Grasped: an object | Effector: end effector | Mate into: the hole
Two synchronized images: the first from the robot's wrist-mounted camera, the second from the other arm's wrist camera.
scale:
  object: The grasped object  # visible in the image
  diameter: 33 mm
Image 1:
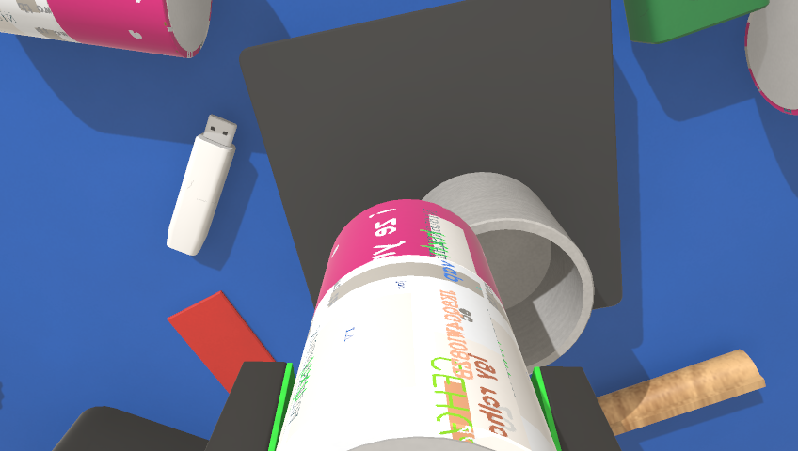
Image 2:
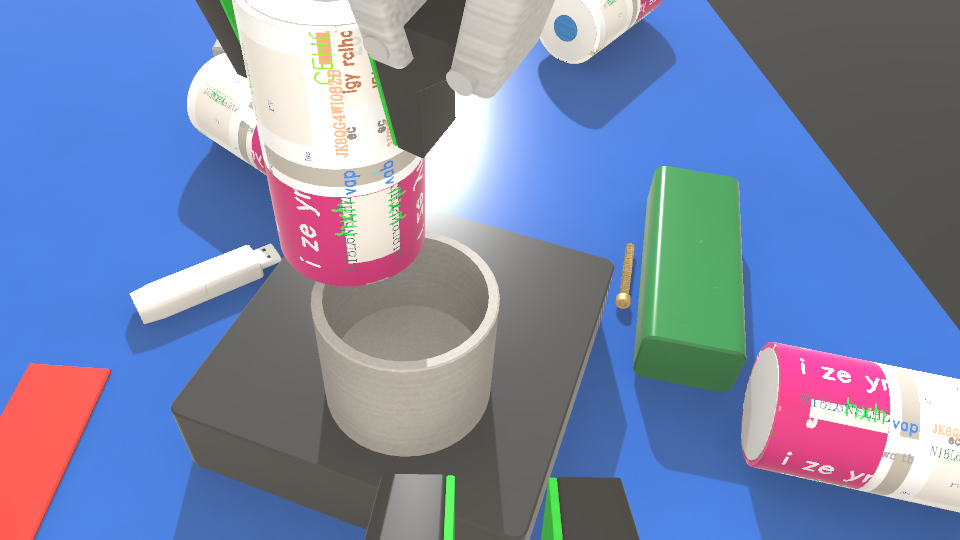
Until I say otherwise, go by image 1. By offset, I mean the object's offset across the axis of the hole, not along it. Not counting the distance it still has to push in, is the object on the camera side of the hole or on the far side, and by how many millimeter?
On the camera side, 13 mm.

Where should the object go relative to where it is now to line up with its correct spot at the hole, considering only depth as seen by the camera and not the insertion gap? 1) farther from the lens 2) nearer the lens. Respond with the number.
1

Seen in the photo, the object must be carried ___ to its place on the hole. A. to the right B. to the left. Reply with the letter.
A
